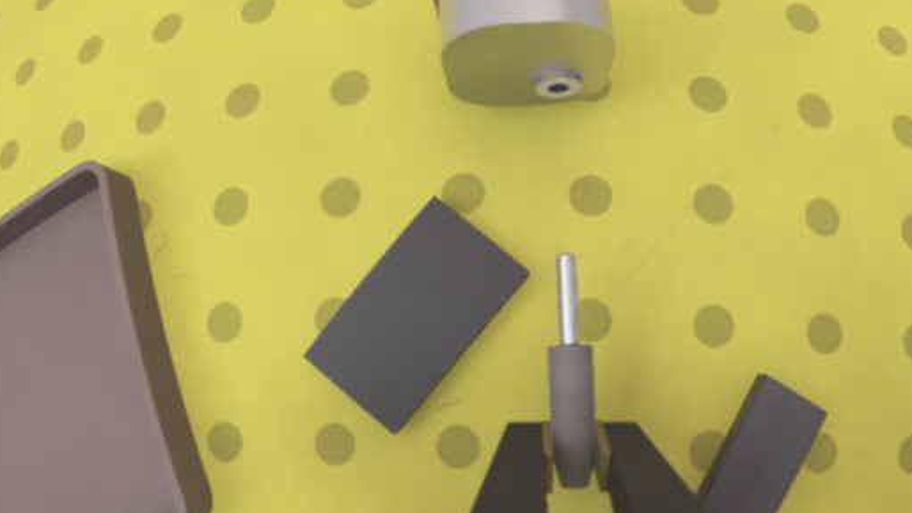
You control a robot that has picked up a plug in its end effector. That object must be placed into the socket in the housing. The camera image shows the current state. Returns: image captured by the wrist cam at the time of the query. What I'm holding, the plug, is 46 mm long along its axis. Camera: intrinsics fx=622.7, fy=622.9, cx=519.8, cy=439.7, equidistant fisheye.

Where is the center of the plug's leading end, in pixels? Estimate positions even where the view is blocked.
[566, 253]
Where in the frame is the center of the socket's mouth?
[558, 88]
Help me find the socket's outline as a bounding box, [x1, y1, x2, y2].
[547, 83, 569, 92]
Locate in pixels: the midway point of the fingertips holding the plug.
[571, 438]
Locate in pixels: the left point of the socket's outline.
[547, 89]
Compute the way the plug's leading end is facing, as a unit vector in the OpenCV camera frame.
[-0.05, -0.98, -0.20]
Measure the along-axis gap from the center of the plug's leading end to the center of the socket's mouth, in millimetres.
37.9
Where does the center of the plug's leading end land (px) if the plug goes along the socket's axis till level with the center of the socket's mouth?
[551, 78]
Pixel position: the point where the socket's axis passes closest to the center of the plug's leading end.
[572, 257]
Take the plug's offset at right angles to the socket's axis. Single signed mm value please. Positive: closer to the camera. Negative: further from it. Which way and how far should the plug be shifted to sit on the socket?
-5.0
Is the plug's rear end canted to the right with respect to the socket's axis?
no
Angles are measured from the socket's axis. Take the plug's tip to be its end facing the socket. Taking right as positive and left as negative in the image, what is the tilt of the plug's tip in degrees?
2°
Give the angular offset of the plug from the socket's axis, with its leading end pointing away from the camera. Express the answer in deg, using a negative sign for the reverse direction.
-5
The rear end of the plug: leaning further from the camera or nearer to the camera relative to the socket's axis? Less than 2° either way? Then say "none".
further
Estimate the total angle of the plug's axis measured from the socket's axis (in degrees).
5
